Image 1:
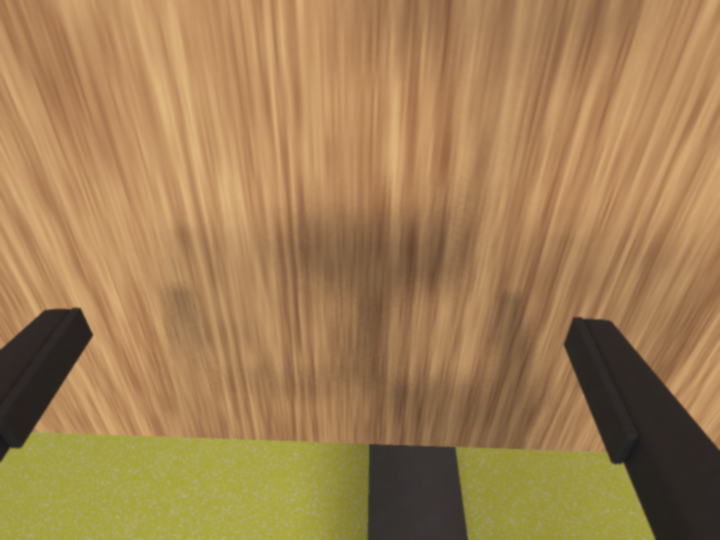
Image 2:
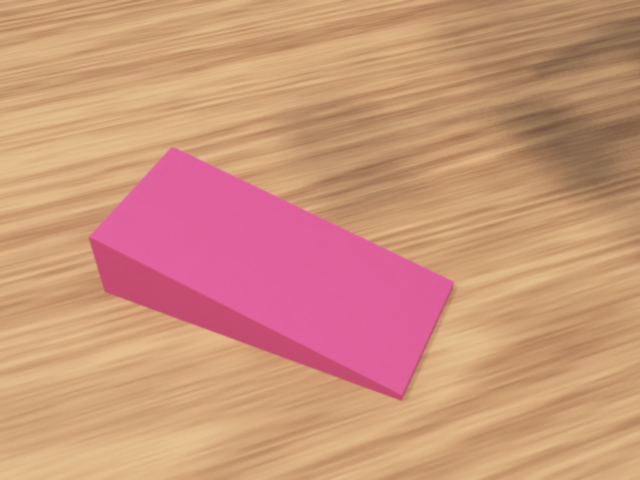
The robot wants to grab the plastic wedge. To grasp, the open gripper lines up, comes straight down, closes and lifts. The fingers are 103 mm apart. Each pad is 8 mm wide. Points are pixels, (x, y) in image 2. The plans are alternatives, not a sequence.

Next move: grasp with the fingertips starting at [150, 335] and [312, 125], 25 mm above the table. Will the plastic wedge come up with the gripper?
No.

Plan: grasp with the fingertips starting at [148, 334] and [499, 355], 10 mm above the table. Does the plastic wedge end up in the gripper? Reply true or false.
false

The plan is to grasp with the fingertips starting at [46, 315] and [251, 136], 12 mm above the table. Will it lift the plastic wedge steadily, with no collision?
Yes

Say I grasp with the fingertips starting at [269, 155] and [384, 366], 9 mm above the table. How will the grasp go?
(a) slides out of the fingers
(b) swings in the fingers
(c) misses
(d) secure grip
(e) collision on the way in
a

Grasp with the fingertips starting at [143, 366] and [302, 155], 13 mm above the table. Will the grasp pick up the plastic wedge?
Yes.

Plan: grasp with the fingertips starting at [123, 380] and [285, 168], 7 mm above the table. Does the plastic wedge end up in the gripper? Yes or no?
Yes

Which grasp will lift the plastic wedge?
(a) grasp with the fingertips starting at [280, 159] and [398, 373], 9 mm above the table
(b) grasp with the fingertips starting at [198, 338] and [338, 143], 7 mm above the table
(b)

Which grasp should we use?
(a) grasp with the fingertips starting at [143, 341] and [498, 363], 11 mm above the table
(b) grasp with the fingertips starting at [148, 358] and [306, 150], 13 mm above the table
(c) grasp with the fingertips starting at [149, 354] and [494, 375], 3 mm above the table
(b)
